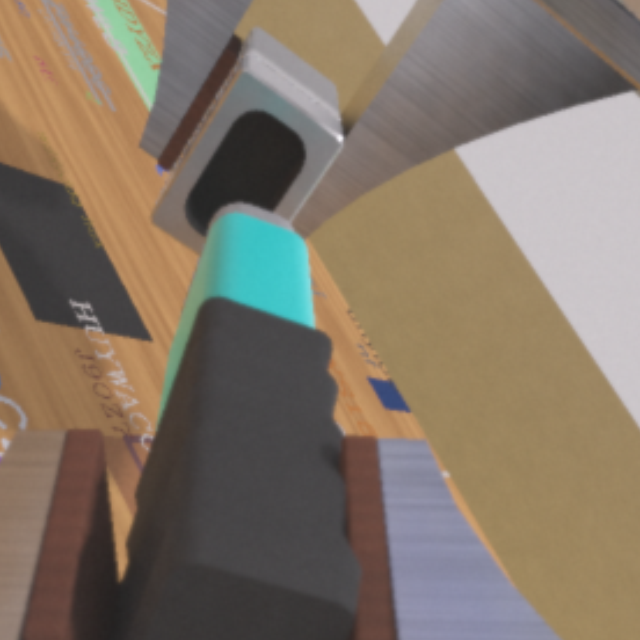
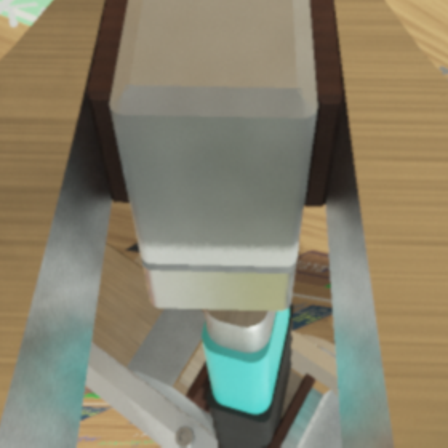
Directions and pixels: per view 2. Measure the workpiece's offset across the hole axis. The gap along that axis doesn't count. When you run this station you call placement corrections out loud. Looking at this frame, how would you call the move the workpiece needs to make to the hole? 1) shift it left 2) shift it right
1
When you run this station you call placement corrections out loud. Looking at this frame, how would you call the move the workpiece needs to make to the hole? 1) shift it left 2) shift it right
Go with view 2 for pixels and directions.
1
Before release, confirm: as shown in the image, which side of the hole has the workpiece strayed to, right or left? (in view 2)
Right
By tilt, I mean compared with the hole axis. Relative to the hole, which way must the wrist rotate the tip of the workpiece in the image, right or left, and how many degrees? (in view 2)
Right, 3 degrees
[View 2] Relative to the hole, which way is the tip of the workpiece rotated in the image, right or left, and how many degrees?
Left, 3 degrees
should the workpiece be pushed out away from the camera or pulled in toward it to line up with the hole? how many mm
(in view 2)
pulled in toward the camera, 3.7 mm
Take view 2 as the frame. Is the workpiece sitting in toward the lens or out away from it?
out
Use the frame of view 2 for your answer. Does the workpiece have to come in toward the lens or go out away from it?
in
